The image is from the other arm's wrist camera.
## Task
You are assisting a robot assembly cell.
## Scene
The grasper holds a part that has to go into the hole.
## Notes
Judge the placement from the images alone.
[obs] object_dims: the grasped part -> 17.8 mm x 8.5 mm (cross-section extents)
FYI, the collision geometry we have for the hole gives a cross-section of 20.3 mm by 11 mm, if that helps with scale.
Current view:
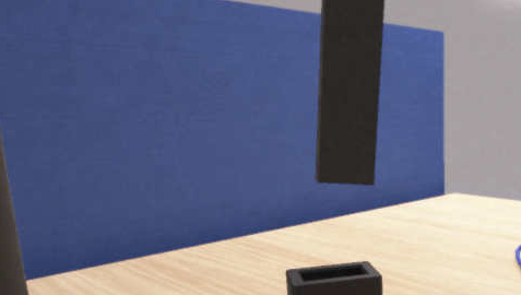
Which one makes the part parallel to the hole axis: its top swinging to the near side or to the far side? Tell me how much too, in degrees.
1 deg to the near side

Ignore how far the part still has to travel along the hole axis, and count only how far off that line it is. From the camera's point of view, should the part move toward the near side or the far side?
Toward the near side.

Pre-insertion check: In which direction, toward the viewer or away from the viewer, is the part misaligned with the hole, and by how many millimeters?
Away from the viewer, 3 mm

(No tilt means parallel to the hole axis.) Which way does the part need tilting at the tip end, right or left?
Right

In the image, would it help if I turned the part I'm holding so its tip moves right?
Yes

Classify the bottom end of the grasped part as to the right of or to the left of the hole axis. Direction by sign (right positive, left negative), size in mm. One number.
+5

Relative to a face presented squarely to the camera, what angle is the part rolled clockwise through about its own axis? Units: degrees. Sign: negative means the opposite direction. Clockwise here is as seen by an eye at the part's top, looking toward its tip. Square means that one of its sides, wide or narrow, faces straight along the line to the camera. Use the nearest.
-9

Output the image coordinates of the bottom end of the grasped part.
(344, 182)

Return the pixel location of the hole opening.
(333, 272)

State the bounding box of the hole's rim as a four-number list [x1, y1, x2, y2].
[299, 264, 366, 280]

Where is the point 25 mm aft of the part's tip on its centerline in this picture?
(348, 103)

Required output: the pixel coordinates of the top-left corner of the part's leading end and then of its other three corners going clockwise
(315, 179), (368, 182), (374, 185), (318, 182)

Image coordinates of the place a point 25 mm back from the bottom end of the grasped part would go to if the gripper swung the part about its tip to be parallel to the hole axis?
(340, 103)
